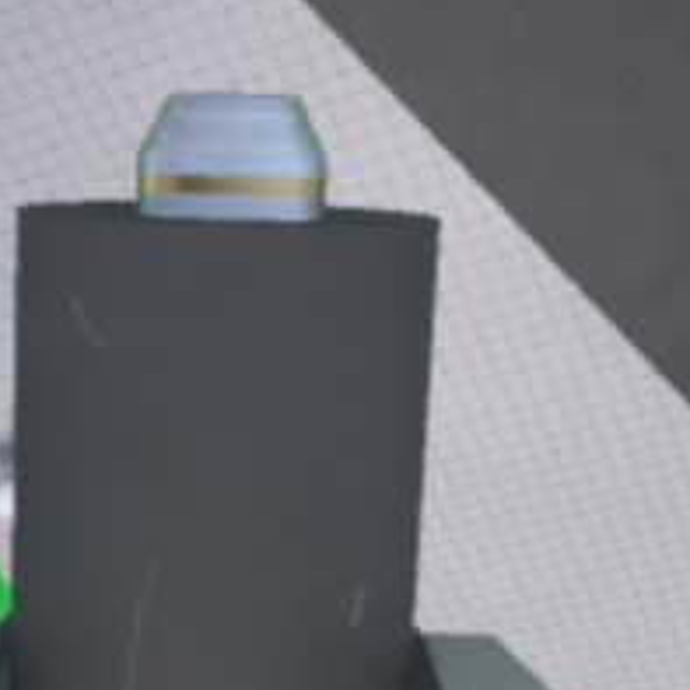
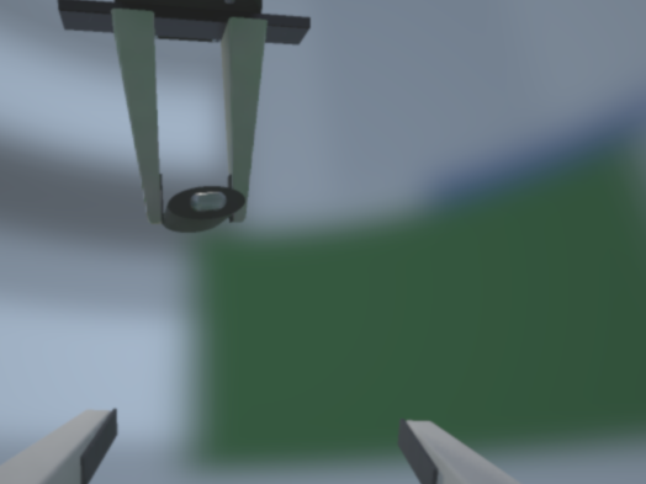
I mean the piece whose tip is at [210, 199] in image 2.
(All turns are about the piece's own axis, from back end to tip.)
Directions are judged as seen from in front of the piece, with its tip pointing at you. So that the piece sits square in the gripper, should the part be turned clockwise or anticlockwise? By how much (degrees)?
4 deg clockwise

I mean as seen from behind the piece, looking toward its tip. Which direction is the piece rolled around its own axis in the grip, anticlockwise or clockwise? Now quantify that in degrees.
4 deg clockwise

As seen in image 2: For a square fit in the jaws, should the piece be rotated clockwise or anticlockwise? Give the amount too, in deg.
4 deg clockwise
